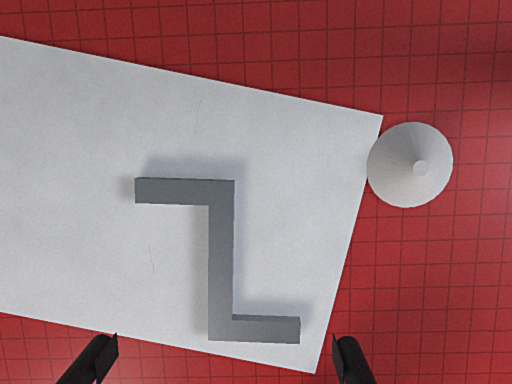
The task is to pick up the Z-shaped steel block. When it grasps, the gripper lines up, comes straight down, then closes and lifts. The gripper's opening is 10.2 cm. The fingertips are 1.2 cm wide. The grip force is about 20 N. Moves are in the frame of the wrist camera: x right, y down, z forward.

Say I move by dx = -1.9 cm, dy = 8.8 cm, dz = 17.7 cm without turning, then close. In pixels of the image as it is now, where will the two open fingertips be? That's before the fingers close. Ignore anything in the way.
(171, 350) and (272, 351)

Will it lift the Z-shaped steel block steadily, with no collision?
No

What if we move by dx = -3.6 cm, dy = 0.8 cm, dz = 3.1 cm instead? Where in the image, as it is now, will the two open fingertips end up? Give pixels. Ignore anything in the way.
(77, 333) and (255, 334)
